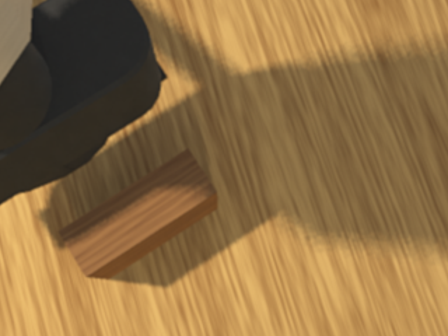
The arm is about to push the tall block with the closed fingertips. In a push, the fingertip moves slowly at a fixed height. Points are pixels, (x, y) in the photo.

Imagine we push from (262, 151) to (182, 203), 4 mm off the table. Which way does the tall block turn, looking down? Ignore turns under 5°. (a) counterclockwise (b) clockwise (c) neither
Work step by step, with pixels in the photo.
In the photo, it goes mostly left.
The center of mass is at (145, 218). Projected to the push's height, it's at (150, 224).
The push's line passes through the center of mass.
Pushing left, through the center of mass, slides it with almost no turn.
Answer: c
